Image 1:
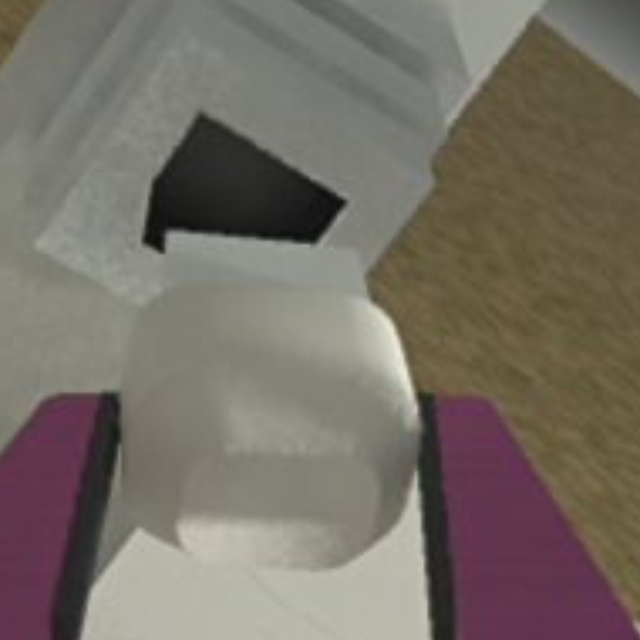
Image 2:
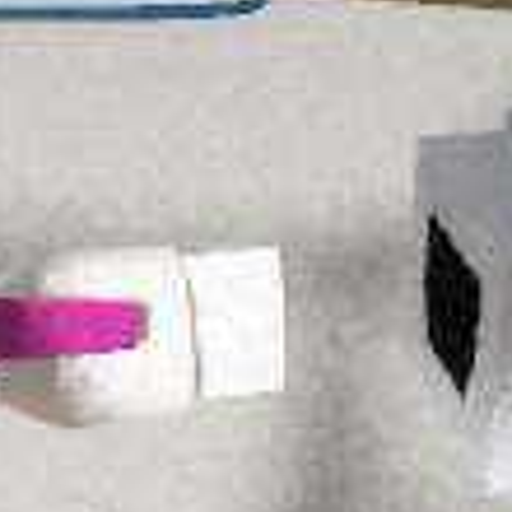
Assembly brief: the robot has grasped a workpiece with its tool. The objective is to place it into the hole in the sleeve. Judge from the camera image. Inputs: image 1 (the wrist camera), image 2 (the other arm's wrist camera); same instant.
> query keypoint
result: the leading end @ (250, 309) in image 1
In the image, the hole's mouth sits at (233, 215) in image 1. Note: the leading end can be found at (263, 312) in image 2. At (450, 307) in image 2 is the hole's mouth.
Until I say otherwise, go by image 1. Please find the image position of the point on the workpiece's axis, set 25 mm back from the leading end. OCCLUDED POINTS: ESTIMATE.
(273, 472)

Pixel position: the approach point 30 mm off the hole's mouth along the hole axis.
(236, 366)

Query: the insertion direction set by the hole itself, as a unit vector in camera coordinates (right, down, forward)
[-0.06, -0.40, 0.92]

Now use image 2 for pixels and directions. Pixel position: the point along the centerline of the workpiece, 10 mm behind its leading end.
(173, 323)

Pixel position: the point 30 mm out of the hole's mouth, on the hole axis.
(185, 329)

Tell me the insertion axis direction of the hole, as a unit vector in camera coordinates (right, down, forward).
[0.98, -0.05, 0.19]

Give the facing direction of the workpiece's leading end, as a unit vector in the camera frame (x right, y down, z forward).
[0.96, -0.08, 0.26]

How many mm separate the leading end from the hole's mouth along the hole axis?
22 mm

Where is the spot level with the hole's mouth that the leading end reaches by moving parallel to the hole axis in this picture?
(452, 297)

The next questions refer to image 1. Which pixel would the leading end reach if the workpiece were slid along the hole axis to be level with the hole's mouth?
(247, 206)

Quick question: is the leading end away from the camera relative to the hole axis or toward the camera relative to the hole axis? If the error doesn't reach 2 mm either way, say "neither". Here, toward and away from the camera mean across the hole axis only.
neither

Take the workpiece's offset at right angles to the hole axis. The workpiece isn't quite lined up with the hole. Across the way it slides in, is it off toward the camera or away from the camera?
toward

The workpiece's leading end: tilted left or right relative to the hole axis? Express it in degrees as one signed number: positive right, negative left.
-3

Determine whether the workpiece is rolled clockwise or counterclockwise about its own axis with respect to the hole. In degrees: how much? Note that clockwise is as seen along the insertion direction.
counterclockwise, 25 deg

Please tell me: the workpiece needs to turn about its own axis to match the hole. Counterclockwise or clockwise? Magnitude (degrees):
clockwise, 25 deg

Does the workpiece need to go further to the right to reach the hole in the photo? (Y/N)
N

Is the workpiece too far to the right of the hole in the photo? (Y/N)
Y

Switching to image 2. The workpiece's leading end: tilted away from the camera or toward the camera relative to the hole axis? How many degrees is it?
away, 4 deg

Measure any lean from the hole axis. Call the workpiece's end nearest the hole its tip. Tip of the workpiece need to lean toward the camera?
Yes

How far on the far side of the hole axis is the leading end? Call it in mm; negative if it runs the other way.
-1

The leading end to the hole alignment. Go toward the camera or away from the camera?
away
